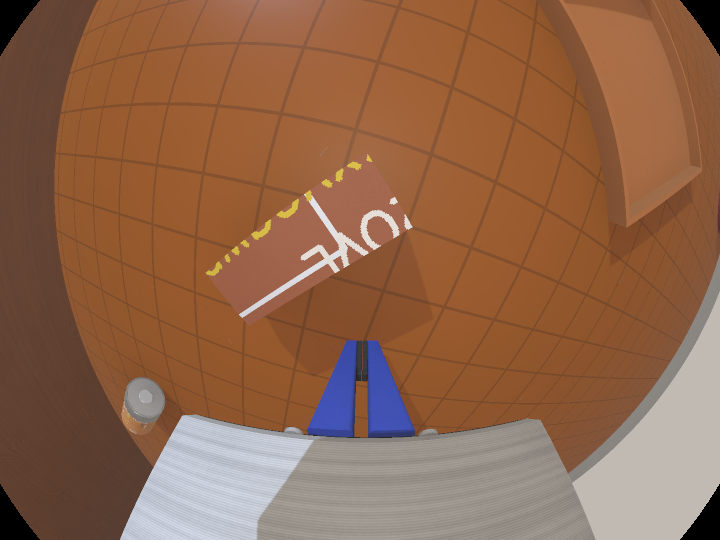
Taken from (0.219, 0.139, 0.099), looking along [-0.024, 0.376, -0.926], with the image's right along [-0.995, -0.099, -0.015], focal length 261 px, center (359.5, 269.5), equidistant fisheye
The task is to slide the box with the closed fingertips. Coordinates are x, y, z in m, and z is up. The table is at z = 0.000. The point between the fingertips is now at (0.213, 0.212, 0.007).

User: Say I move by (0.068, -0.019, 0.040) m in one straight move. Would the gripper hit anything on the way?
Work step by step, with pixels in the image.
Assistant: Path of the gripper's tip: (362, 344) to (162, 342)
Height above the table: 0.007 m to 0.047 m
Nothing is in the way.
Answer: No.

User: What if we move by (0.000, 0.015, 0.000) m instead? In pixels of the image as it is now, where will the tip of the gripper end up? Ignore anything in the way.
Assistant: (358, 368)

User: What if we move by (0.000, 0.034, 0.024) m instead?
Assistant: (354, 431)
